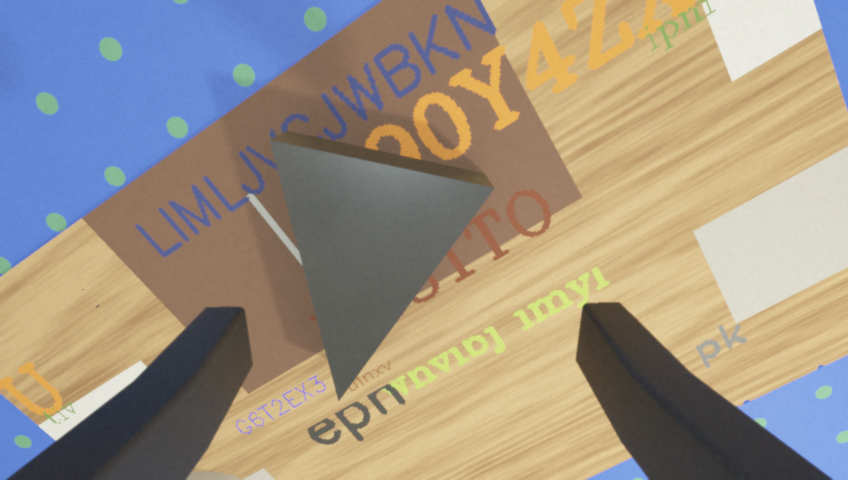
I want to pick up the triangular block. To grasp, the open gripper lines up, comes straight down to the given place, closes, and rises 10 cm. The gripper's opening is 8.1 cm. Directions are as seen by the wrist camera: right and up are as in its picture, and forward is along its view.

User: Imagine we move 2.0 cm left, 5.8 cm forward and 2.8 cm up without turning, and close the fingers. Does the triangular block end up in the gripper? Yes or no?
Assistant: Yes

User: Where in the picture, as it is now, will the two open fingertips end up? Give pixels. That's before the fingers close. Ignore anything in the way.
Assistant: (254, 228) and (474, 226)
